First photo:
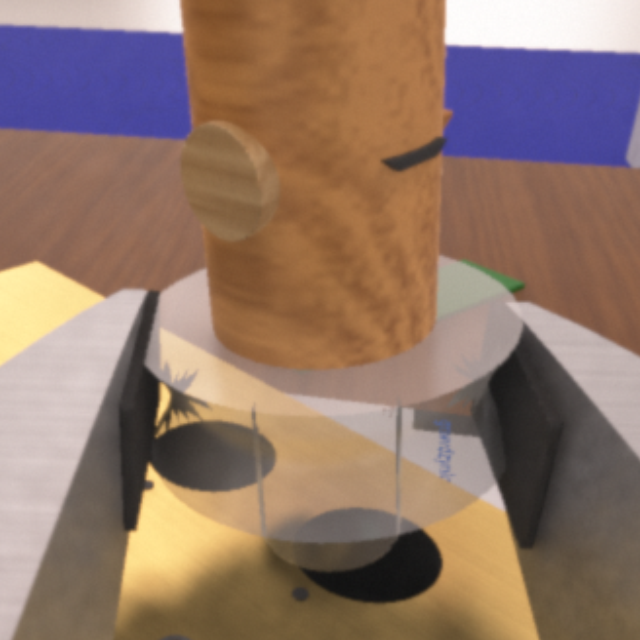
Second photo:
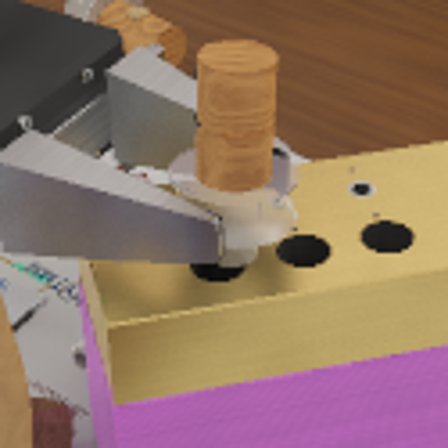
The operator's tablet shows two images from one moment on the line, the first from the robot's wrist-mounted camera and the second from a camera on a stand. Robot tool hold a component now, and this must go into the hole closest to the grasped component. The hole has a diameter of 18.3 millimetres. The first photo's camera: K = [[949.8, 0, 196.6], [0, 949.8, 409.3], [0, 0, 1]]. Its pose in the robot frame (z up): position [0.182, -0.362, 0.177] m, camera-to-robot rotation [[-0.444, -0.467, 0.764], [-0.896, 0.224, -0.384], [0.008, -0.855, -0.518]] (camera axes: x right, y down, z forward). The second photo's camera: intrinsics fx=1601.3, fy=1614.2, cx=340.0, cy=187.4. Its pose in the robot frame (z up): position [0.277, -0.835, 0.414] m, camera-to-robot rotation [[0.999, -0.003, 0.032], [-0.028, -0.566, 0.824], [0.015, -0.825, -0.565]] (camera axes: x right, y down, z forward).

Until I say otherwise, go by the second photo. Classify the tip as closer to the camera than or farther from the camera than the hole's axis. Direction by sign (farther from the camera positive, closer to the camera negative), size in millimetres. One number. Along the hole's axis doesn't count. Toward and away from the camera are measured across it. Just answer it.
3
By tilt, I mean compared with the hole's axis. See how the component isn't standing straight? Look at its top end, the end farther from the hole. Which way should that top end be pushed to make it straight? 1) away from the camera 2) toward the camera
2
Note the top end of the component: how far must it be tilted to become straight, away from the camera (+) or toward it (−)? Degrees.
-5°
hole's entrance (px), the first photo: (367, 552)
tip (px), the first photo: (330, 527)
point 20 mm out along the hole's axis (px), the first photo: (385, 414)
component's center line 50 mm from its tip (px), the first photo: (315, 123)
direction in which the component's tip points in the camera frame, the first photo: [0.10, 0.85, 0.51]
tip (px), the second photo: (231, 253)
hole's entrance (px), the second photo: (218, 264)
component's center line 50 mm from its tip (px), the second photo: (235, 114)
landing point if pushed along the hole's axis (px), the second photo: (231, 259)
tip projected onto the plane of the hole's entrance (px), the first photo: (328, 540)
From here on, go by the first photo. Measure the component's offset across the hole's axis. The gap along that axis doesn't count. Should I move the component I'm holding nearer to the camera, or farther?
I should move it nearer.
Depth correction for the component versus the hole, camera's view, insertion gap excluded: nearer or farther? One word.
nearer
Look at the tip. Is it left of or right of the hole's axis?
left
